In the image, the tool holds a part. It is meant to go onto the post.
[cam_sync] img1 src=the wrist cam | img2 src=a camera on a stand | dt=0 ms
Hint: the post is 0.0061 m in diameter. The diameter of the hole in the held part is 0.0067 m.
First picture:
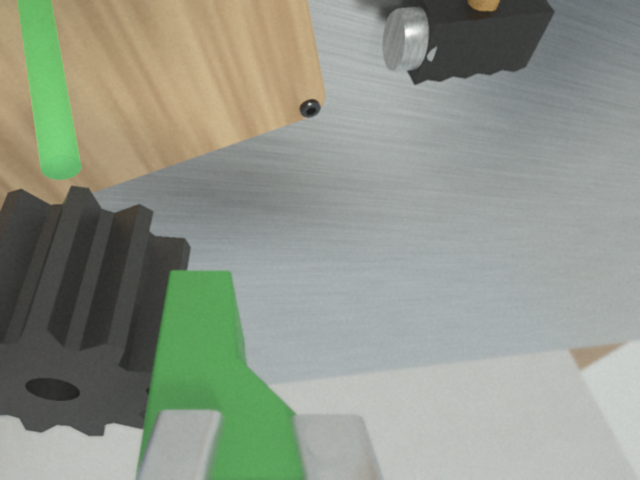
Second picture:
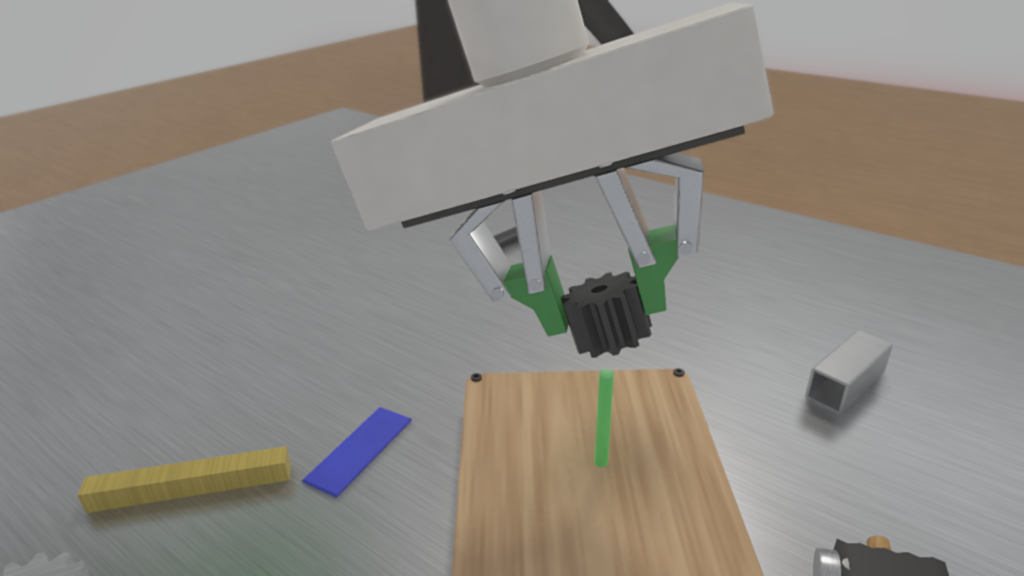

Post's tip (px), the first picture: [61, 167]
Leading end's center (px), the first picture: [89, 257]
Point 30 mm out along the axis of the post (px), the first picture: [87, 333]
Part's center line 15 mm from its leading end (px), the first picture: [64, 346]
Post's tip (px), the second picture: [606, 373]
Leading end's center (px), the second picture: [613, 337]
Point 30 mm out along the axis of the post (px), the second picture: [610, 311]
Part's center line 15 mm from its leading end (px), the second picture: [603, 303]
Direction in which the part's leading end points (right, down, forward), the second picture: [0.31, 0.89, 0.33]
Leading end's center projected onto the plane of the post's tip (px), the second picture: [611, 373]
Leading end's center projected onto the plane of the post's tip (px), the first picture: [73, 164]
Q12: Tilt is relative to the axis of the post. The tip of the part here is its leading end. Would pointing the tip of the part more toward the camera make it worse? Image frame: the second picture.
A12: Yes
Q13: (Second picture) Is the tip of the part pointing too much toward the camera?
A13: Yes
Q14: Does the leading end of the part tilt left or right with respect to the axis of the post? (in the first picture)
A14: Right
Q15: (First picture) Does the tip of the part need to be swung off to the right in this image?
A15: No.
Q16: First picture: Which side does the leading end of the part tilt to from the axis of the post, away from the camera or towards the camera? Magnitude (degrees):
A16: 4.0° away
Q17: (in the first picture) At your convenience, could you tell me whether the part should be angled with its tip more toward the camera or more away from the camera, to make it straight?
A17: Toward
